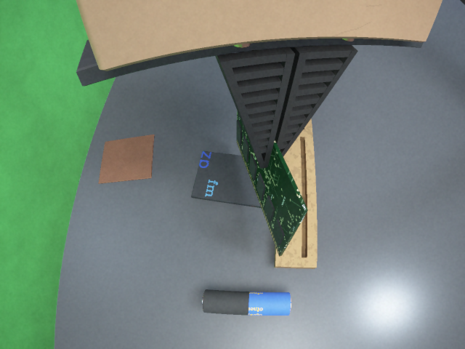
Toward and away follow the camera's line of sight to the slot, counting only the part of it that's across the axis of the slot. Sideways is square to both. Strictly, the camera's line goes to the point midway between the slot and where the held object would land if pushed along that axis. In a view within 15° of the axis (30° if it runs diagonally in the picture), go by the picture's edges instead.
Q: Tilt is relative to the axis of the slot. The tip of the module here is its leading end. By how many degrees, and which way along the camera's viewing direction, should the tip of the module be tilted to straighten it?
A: 8.3° away from the camera

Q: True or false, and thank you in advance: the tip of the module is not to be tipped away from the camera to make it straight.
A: False

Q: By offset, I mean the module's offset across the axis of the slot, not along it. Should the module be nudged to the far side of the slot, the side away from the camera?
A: Yes

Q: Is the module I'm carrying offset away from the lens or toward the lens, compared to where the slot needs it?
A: It's offset toward the lens.

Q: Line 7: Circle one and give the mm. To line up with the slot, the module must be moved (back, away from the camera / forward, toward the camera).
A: Back, away from the camera, 13.8 mm

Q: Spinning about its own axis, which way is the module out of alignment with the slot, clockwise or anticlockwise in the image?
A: It's out anticlockwise.

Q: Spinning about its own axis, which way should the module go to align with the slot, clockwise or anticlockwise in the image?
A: It should go clockwise.

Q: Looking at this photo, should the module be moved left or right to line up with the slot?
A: It should be moved right.

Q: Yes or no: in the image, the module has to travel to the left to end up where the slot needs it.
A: No

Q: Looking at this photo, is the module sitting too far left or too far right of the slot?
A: It's sitting too far left.
